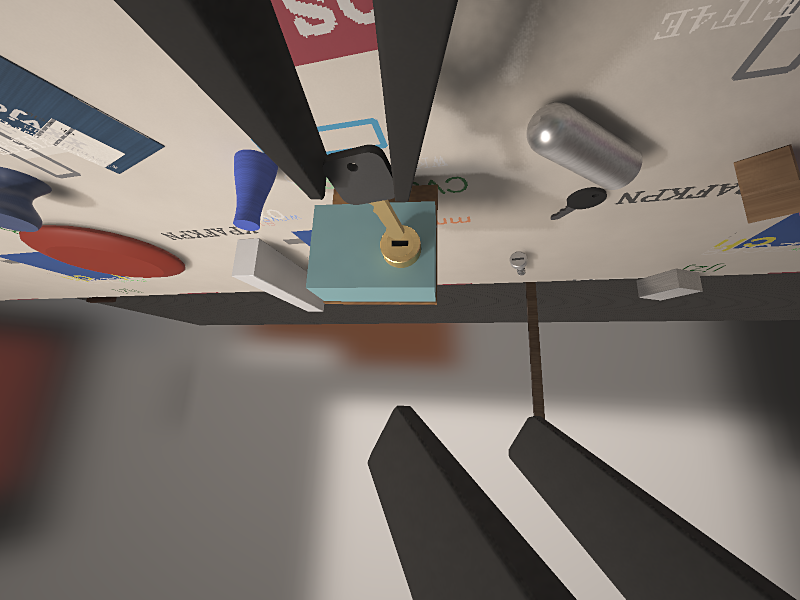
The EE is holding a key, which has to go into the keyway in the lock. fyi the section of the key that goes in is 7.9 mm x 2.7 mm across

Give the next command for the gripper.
Tilt the key's rear end 9 degrees right and 15 degrees to the near side, pivoting on its leading end. Shift the key 3 mm to the far side. Then guide it straight in.
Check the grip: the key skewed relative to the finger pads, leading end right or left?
right
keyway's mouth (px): (399, 243)
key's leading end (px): (398, 237)
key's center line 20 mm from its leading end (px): (381, 208)
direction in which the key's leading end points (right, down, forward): [0.34, 0.43, 0.83]
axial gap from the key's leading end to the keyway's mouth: 13 mm
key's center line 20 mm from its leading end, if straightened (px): (391, 216)
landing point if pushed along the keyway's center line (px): (401, 247)
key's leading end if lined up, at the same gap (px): (396, 232)
